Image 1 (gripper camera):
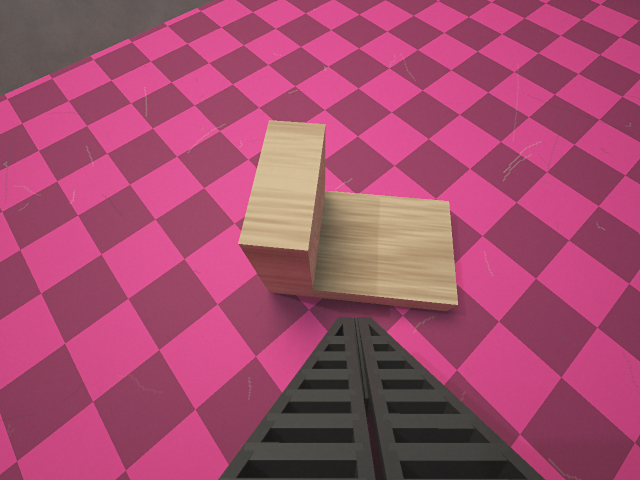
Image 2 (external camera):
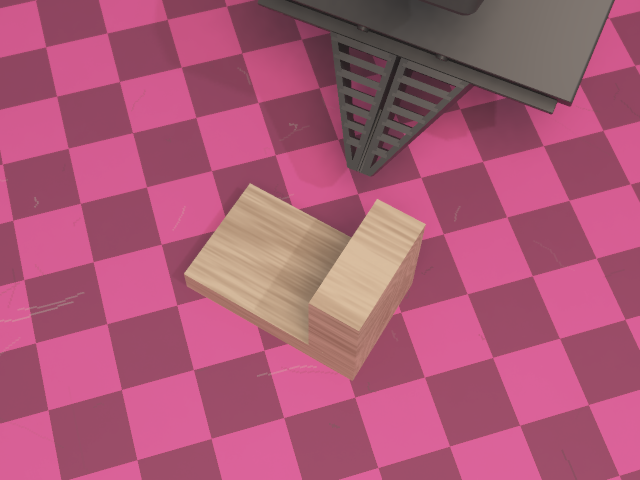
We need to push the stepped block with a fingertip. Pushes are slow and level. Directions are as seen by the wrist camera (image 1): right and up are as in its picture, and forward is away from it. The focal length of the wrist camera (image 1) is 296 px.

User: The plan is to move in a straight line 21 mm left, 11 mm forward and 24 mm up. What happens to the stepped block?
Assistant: It slides, and turns clockwise by about 10° (seen from above).

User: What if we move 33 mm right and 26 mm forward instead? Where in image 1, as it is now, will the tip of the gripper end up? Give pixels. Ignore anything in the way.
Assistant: (425, 308)
